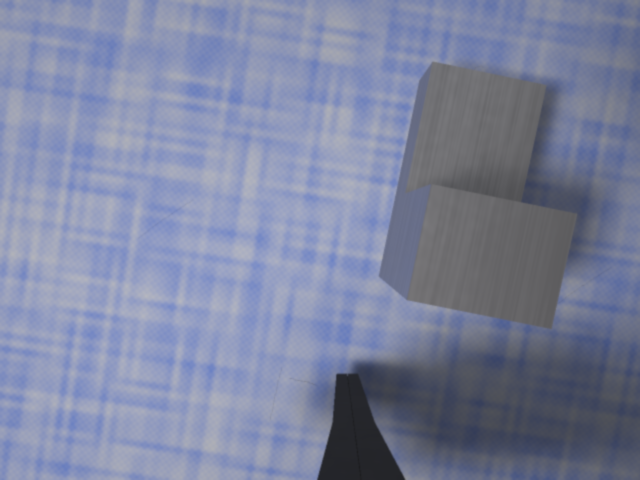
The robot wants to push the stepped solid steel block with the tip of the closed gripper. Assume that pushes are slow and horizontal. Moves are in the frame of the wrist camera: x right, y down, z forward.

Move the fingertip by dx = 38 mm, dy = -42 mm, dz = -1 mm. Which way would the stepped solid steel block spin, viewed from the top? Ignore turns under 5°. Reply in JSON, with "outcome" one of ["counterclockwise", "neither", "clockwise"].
{"outcome": "counterclockwise"}

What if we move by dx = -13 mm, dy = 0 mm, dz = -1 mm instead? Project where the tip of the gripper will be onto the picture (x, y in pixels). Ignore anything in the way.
(312, 390)
